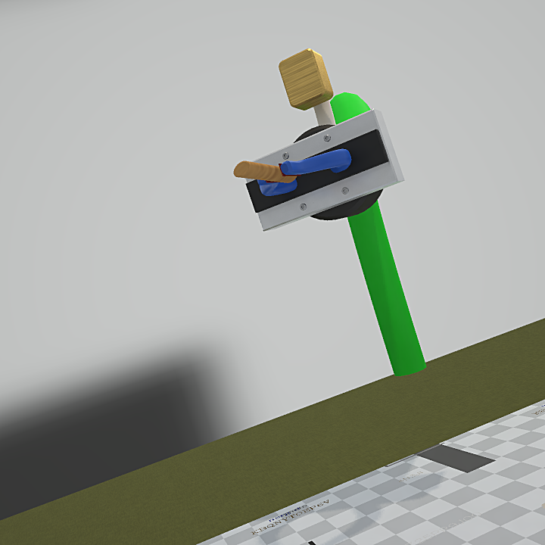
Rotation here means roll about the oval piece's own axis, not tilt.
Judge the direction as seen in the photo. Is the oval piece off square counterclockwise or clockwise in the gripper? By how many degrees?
Counterclockwise, 19°

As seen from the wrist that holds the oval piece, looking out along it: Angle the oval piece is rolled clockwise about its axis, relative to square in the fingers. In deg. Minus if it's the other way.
19
